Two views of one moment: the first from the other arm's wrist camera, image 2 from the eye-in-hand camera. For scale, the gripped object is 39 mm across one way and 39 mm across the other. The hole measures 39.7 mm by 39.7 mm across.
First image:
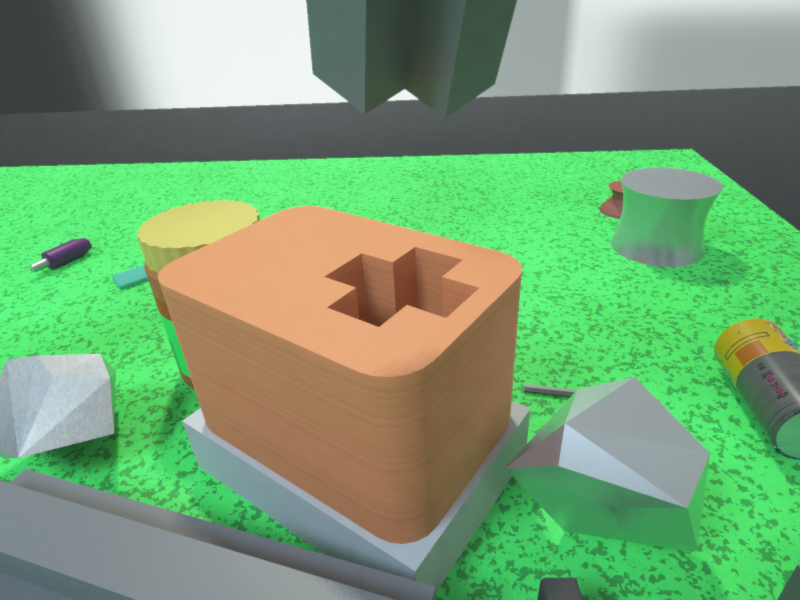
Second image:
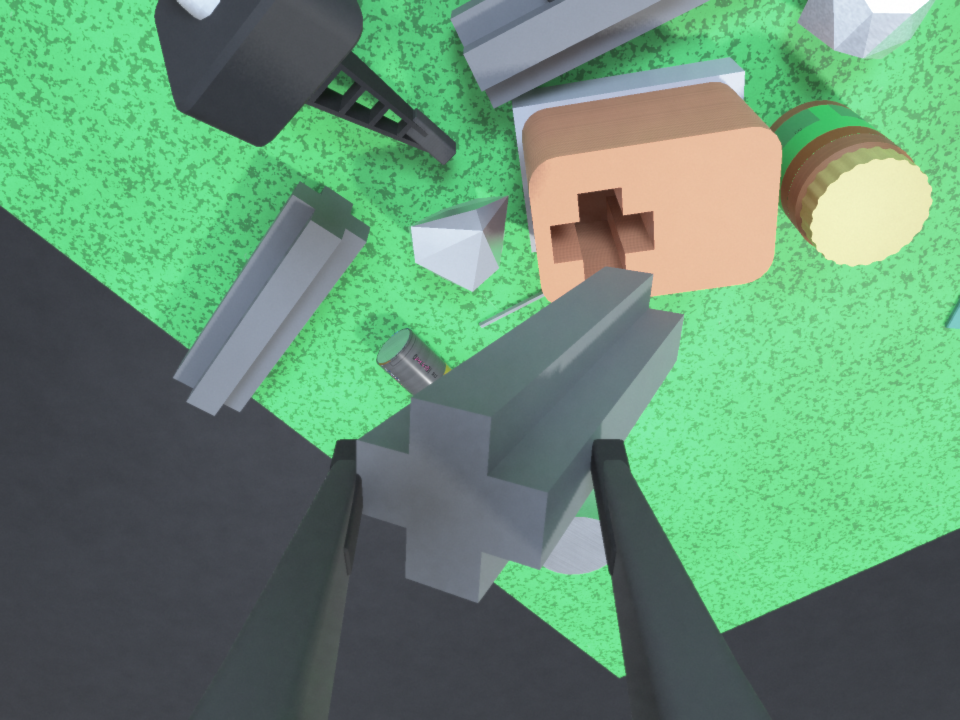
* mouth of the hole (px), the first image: [399, 282]
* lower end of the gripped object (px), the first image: [404, 54]
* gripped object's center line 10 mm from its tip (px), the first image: [408, 10]
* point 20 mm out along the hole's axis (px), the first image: [395, 212]
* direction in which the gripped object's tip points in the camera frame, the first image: [-0.07, 0.49, 0.87]
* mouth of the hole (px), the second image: [602, 237]
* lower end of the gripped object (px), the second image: [621, 327]
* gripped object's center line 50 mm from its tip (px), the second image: [576, 372]
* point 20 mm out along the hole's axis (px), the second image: [609, 262]
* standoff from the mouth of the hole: 55.8 mm
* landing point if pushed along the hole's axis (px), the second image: [599, 249]
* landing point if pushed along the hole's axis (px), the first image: [413, 275]

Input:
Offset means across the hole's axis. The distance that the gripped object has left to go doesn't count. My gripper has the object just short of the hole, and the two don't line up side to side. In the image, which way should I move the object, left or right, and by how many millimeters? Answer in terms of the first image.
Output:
Left, 4.0 mm

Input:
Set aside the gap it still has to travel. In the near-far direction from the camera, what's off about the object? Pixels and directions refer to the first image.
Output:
It's too far from the camera.

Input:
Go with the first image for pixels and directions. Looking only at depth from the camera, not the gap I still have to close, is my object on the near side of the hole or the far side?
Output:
It's on the far side.

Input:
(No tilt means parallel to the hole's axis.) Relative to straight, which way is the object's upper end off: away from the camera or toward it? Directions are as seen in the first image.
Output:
Its upper end is off toward the camera.

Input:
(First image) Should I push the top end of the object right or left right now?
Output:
Left

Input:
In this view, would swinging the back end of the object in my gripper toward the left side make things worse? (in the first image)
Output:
No

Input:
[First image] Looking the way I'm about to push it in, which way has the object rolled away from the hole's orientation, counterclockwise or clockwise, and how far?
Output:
Clockwise, 9°.

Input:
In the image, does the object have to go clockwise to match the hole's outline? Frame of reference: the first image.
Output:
No.
